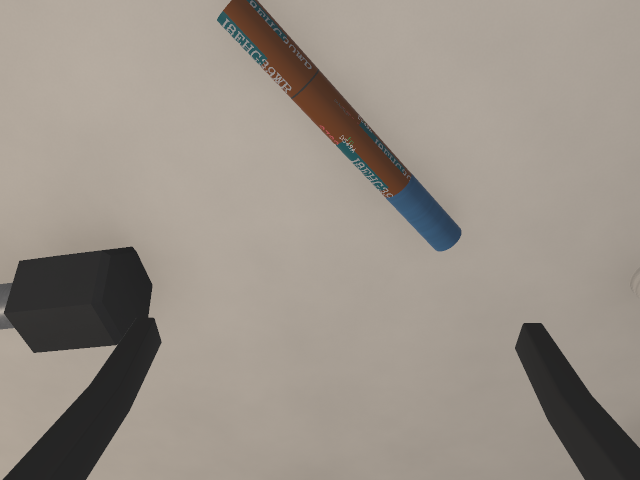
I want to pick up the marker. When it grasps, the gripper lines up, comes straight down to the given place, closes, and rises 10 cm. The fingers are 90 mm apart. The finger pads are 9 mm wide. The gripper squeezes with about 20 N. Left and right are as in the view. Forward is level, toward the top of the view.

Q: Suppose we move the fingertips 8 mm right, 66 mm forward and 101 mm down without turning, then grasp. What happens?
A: A finger hits the marker on the way in.

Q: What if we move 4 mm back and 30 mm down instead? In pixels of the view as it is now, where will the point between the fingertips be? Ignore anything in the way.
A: (335, 273)

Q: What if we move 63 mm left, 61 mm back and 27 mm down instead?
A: (169, 390)

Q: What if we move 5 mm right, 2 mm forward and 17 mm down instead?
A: (352, 283)

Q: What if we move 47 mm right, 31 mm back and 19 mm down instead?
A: (480, 361)
